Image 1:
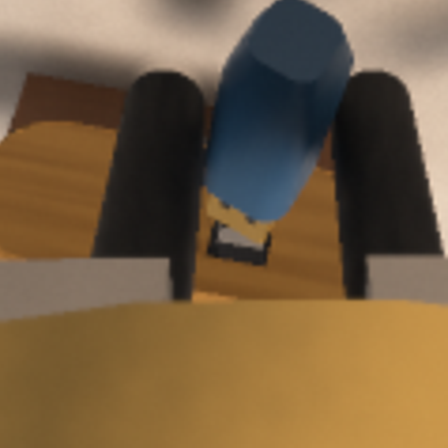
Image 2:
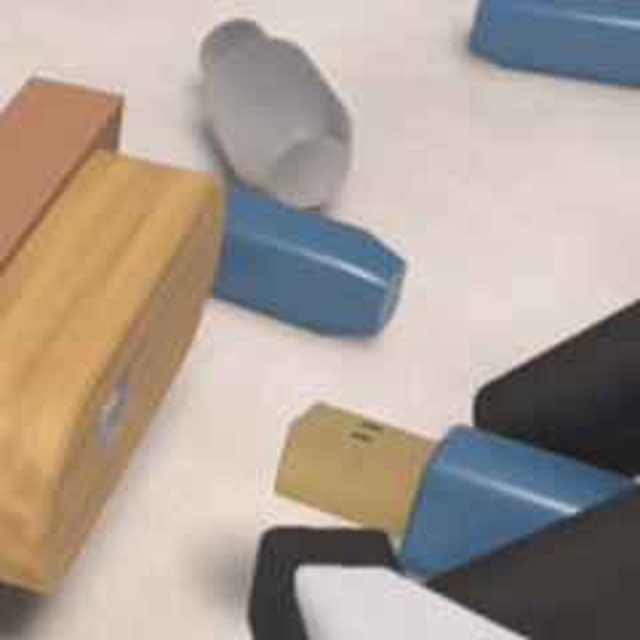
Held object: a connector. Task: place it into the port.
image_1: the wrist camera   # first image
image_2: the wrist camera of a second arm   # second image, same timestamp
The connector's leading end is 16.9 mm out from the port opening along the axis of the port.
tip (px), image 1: [247, 207]
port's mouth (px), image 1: [241, 235]
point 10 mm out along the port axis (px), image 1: [240, 205]
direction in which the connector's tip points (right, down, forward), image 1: [-0.17, 0.47, 0.87]
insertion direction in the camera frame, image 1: [-0.05, 0.50, 0.87]
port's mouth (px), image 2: [113, 414]
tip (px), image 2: [292, 448]
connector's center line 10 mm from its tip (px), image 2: [402, 486]
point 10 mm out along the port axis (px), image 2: [217, 443]
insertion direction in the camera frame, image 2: [-0.91, -0.27, 0.31]
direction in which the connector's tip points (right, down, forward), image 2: [-0.85, -0.33, 0.40]
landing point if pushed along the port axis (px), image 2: [111, 398]
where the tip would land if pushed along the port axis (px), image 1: [248, 258]
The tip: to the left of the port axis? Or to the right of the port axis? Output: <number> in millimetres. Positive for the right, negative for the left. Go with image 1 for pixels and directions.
1.0
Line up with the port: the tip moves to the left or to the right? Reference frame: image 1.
left
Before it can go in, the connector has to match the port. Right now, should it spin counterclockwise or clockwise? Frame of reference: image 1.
counterclockwise
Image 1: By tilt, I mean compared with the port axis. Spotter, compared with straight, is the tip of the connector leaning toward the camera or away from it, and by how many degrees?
Away from the camera, 1.7°
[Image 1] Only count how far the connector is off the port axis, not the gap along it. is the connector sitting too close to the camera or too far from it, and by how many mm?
too close to the camera, 3.3 mm
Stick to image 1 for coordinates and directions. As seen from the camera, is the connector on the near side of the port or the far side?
near
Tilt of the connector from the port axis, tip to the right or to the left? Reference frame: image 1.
left
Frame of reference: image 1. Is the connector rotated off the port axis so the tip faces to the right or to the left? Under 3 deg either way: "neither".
left
